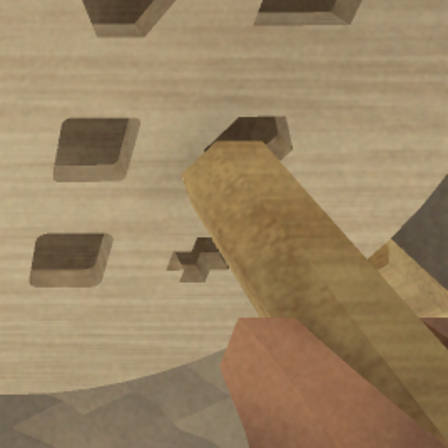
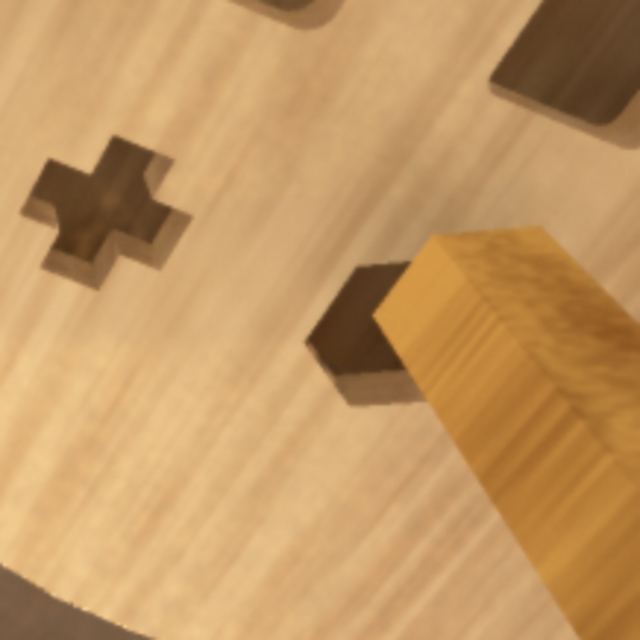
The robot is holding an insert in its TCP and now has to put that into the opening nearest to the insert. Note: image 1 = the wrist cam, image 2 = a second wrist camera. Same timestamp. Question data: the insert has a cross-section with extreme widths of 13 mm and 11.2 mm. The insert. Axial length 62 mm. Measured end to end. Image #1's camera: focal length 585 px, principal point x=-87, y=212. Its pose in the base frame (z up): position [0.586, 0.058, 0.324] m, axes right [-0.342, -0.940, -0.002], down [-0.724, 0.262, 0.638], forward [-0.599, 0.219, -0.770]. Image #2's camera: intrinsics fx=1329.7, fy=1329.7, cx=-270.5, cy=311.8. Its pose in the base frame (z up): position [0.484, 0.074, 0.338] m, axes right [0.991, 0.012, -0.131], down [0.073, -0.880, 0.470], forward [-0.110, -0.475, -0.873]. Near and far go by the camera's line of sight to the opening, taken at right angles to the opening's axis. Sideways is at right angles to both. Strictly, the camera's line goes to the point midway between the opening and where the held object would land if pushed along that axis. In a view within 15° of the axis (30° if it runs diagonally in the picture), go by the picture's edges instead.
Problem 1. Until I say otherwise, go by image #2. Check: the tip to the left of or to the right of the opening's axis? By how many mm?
4.8 mm right

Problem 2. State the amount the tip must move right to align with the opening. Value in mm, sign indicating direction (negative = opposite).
-4.8

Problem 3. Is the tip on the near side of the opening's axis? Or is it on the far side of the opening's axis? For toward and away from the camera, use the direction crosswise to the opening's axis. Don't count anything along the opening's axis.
Near side

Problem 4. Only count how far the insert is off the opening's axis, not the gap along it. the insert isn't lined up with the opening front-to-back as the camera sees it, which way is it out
forward, toward the camera

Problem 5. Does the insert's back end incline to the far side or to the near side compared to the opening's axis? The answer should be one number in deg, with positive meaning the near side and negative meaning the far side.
-1

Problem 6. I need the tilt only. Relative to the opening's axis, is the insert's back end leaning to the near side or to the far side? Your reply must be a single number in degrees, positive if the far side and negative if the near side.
1
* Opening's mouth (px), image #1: x=248, y=150
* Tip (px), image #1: x=225, y=174
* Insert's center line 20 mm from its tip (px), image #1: x=296, y=271
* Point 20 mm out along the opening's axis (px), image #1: x=318, y=238
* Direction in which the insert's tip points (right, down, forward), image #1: [0.00, -0.62, 0.78]
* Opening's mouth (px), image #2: x=403, y=334
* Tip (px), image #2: x=477, y=306
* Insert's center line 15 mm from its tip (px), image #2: x=577, y=433
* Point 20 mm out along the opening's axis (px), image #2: x=509, y=499
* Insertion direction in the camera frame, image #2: [0.13, -0.47, 0.87]
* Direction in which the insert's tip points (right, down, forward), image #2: [0.11, -0.48, 0.87]
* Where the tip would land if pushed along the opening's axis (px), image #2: x=447, y=268
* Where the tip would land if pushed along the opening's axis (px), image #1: x=209, y=152

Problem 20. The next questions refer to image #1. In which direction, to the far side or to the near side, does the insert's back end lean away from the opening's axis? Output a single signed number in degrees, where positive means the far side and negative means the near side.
-1
